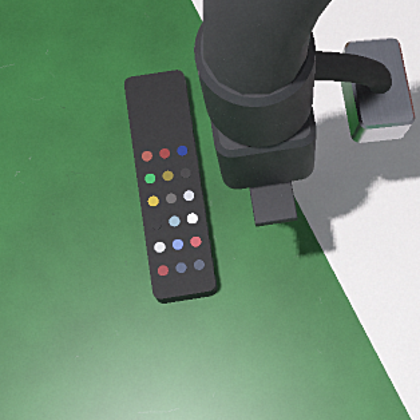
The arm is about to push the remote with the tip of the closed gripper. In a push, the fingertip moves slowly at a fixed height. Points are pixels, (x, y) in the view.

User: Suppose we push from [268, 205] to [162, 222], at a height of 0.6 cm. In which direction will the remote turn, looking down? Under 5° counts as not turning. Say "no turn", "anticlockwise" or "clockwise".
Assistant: clockwise
